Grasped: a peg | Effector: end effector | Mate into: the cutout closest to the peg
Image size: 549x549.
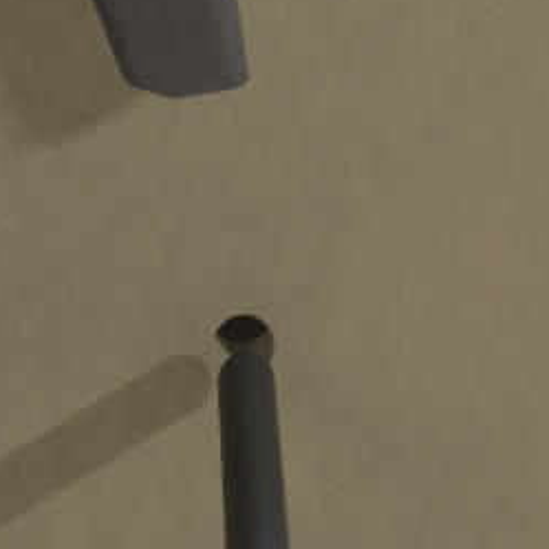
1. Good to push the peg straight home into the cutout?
Yes. It's lined up and straight, so push it straight in.
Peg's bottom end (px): (246, 378)
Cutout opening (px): (243, 347)
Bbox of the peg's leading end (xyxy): [221, 350, 270, 405]
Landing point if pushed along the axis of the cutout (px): (244, 347)
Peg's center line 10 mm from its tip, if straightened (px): (251, 458)
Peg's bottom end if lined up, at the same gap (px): (245, 378)
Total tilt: 0°
